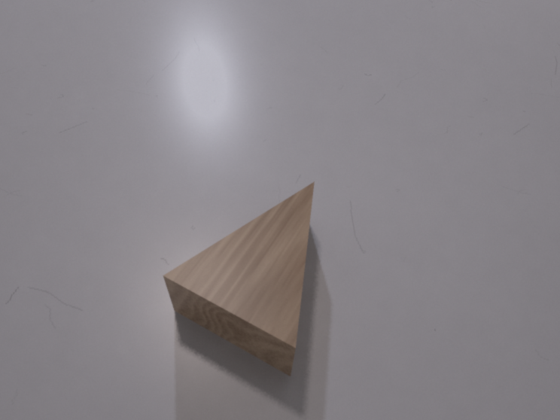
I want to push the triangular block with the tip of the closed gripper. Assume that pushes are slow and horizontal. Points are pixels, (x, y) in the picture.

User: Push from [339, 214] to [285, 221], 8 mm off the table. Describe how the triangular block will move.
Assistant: It slides, and turns counterclockwise by about 15° (seen from above).
